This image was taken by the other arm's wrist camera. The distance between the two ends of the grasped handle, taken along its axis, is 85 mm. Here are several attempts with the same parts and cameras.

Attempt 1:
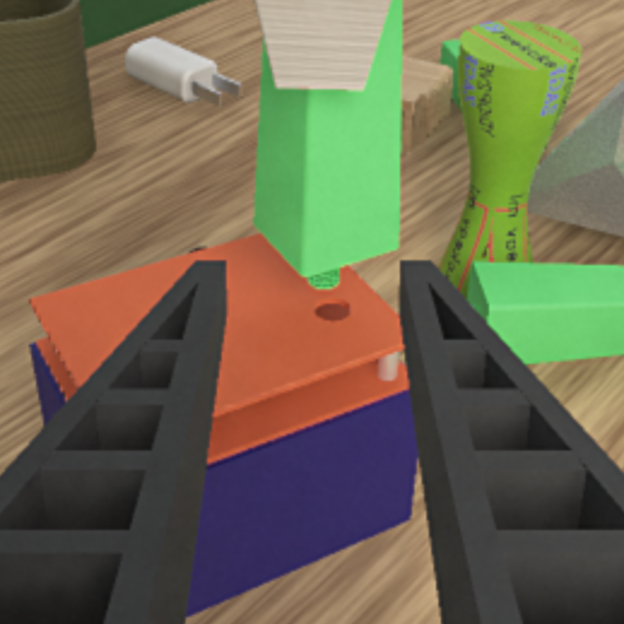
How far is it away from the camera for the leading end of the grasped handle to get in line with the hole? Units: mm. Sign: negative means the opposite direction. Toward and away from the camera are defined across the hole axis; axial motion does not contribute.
-1
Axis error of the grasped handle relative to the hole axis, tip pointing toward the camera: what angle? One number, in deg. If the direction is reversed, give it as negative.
0
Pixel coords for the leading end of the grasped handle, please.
(323, 280)

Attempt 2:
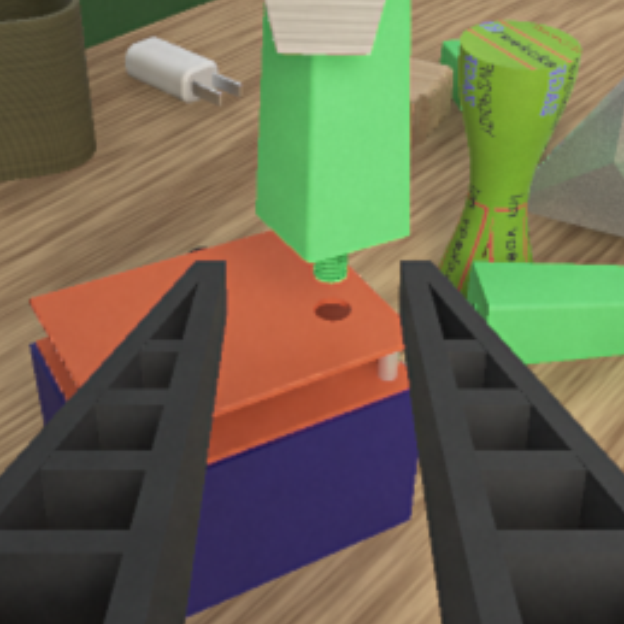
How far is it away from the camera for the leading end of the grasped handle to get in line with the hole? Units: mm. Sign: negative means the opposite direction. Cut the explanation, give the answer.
9
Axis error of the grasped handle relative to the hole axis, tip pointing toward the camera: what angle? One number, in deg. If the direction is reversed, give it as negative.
3
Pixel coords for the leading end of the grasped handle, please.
(330, 274)

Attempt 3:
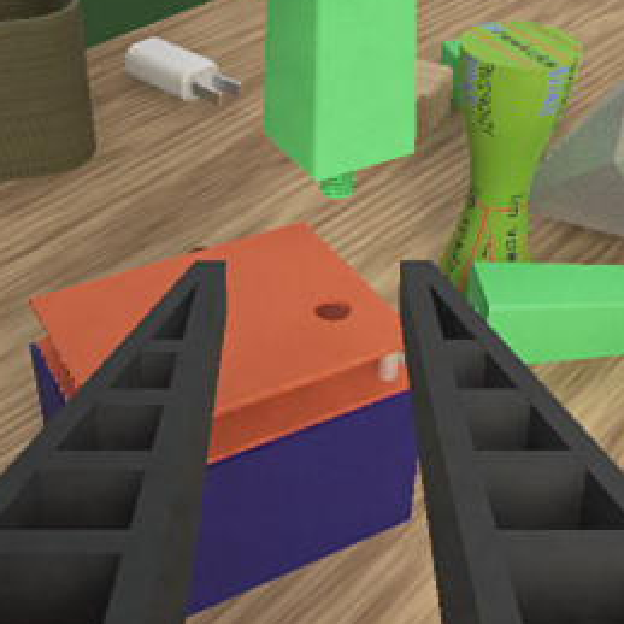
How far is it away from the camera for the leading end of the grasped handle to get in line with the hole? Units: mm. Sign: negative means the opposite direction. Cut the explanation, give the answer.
-6
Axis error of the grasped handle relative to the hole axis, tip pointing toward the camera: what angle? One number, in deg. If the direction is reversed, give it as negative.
-2
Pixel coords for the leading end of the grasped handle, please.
(336, 189)

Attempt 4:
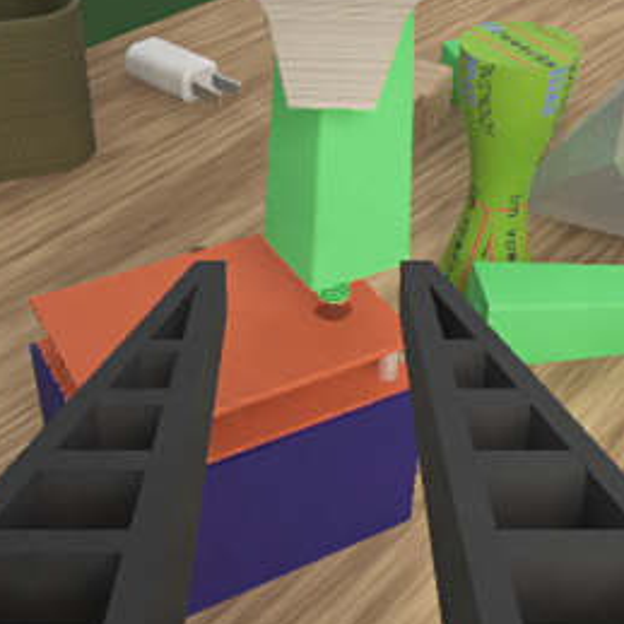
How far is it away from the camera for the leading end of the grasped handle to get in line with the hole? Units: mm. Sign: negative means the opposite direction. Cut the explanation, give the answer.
0
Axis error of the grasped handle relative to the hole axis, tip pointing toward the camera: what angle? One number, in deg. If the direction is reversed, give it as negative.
0
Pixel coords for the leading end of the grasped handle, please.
(333, 294)

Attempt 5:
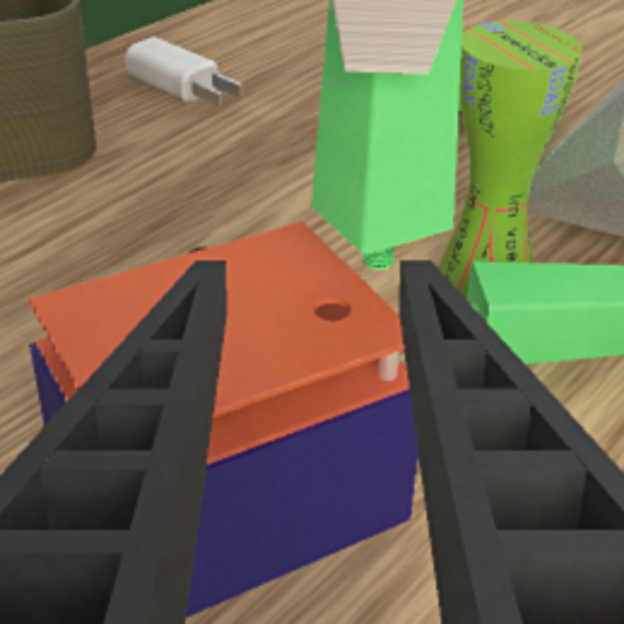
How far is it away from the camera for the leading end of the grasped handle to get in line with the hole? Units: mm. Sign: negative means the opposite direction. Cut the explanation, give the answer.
-12
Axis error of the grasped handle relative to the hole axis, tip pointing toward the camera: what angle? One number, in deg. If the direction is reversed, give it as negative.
1
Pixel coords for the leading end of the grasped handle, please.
(377, 261)

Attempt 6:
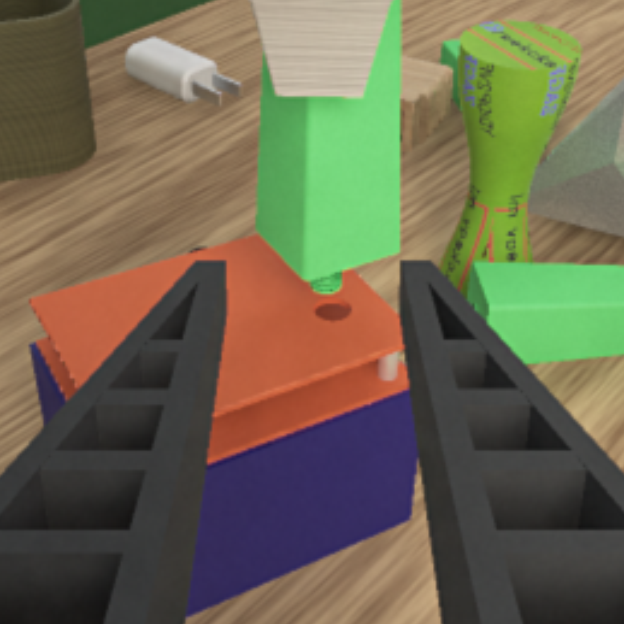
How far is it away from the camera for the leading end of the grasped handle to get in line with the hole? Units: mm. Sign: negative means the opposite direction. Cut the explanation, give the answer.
-2
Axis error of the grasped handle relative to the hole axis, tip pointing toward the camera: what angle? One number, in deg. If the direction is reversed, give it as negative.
0
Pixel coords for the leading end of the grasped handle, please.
(325, 285)
